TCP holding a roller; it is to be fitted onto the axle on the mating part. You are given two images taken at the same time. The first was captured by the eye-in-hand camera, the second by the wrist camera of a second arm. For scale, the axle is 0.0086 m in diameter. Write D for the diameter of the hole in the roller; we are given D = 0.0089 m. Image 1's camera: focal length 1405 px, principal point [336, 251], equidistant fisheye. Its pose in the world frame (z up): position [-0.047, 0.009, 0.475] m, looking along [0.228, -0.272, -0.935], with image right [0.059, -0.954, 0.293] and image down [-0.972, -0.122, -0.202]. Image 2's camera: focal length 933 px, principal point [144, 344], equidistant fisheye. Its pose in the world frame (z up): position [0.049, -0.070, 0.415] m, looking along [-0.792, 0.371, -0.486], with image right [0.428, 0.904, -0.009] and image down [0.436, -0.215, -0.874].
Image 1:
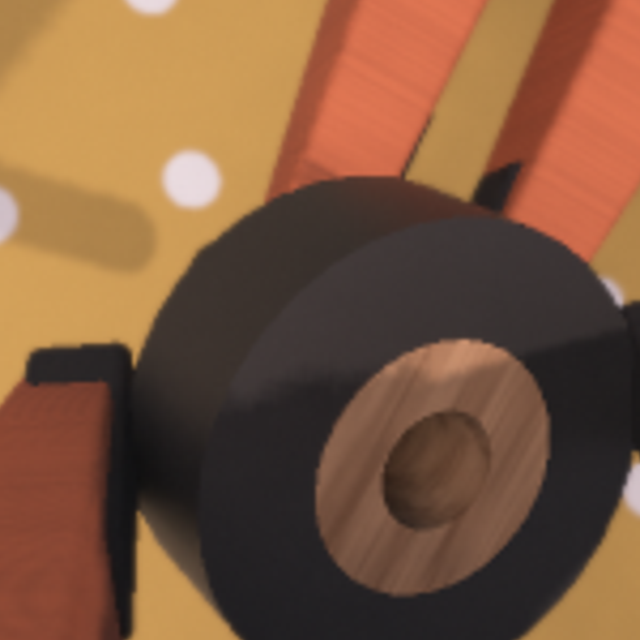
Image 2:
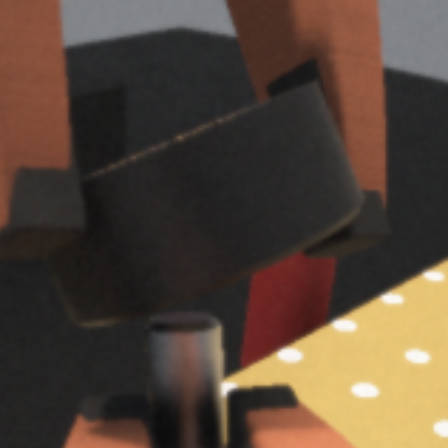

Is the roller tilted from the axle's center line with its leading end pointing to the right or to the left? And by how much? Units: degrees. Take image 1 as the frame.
left, 17°
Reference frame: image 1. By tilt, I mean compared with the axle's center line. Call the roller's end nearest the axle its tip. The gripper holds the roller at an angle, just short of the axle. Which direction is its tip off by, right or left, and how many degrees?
Left, 17 degrees
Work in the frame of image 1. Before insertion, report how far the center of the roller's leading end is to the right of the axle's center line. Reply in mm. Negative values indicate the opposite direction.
-4.1
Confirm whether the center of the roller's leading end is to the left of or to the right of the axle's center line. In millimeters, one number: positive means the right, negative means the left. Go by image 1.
-4.1
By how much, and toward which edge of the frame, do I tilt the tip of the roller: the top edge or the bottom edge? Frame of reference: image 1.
11° toward the bottom edge
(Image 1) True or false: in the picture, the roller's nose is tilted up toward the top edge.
True
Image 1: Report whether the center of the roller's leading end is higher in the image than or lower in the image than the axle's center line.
higher
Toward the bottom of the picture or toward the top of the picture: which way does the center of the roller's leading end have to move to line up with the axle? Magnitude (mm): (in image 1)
down, 1.7 mm
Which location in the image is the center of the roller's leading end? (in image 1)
[340, 401]
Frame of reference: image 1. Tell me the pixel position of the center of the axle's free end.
[376, 407]
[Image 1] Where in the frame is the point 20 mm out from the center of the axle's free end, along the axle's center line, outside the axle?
[437, 459]
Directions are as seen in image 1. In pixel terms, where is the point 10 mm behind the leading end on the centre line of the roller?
[405, 448]
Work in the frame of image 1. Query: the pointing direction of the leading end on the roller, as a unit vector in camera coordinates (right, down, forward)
[-0.46, -0.25, 0.85]
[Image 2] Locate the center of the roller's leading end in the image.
[218, 260]
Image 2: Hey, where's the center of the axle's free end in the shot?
[182, 317]
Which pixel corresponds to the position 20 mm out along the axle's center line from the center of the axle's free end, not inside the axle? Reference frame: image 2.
[173, 137]
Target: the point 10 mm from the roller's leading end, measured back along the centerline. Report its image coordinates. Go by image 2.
[183, 178]
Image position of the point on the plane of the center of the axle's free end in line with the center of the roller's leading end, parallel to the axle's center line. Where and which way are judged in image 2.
[220, 314]
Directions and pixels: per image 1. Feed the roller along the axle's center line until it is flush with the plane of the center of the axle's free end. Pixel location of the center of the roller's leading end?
[326, 387]
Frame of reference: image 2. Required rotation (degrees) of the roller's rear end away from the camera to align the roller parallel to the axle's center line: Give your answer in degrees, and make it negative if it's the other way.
1
